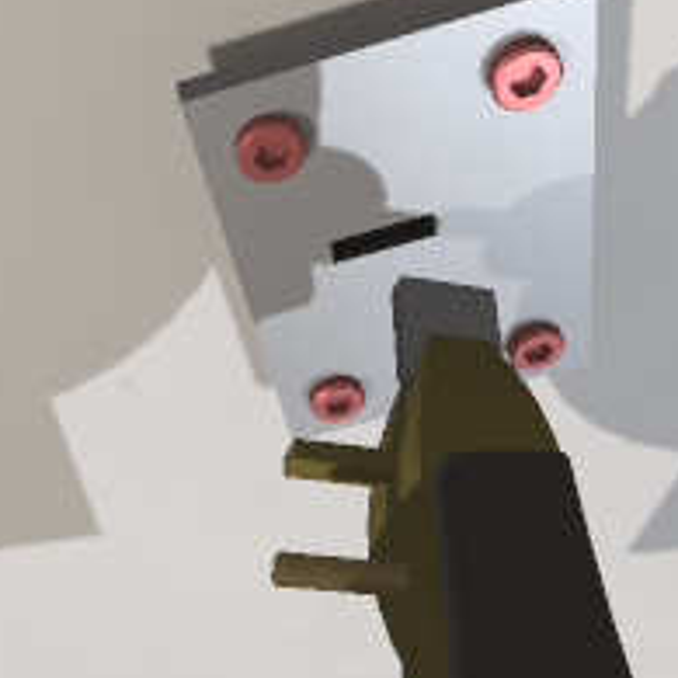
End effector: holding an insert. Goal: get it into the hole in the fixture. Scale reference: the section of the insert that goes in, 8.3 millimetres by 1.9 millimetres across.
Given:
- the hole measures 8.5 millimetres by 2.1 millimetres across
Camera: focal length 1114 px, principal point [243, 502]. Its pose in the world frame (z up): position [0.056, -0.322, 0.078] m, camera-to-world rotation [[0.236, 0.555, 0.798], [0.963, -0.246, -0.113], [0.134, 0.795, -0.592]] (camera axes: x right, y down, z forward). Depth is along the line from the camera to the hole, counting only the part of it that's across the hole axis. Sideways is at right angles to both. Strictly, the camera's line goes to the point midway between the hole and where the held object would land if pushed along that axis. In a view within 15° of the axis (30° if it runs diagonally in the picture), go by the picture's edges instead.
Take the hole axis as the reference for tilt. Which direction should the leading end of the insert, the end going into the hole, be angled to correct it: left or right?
left
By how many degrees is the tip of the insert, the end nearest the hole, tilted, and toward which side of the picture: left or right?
11° to the right
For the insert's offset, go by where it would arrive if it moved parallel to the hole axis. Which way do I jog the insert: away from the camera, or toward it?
toward
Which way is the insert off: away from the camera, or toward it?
away
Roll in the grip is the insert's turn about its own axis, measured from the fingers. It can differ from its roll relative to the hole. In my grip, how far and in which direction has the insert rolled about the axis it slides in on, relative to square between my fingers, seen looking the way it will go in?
13° clockwise
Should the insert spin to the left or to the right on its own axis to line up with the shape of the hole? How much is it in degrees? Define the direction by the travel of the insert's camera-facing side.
Left, 27°
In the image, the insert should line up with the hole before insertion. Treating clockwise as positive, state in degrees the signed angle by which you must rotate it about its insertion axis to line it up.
-27°
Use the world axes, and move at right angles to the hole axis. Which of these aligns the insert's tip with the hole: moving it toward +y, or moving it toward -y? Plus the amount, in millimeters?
-y, 3.5 mm
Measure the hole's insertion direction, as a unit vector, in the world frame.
[0.00, 0.00, -1.00]
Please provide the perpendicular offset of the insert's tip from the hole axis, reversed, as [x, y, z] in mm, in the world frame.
[-1.4, -3.5, 0.0]
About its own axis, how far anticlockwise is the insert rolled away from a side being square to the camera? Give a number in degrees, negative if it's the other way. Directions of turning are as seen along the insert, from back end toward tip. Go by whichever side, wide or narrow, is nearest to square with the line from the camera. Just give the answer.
-26
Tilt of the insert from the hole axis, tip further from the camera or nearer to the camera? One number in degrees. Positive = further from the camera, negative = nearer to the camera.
-8
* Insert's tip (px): [442, 288]
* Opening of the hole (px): [383, 238]
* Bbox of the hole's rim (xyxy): [332, 215, 434, 261]
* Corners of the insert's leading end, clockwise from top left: [401, 275], [492, 289], [482, 301], [393, 288]
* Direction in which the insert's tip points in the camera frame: [0.00, -0.90, 0.44]
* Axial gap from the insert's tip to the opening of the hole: 6.1 mm
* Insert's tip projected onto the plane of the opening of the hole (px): [425, 240]
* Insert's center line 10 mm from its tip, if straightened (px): [474, 377]
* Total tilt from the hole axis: 13°
